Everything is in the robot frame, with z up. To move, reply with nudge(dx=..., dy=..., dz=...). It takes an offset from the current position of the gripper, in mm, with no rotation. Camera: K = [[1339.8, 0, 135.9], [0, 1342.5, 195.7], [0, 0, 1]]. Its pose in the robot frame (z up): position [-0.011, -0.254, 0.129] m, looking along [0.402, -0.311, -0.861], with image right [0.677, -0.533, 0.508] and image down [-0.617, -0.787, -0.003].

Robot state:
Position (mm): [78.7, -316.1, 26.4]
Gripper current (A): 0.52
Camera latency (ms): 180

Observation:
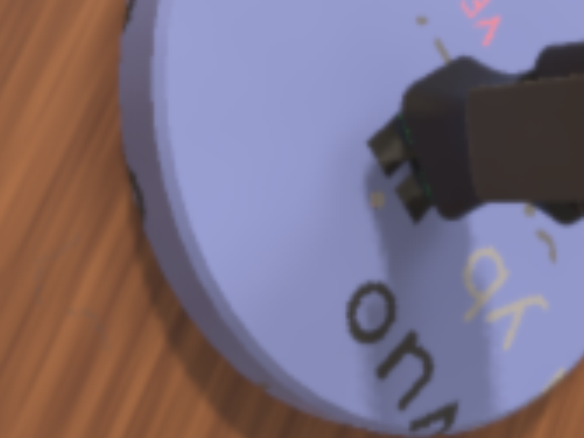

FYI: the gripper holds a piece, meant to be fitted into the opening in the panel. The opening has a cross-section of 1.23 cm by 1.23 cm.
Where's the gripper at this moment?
[78.7, -316.1, 26.4]

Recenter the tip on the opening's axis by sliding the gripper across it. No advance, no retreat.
nudge(dx=0.0, dy=-1.9, dz=0.0)
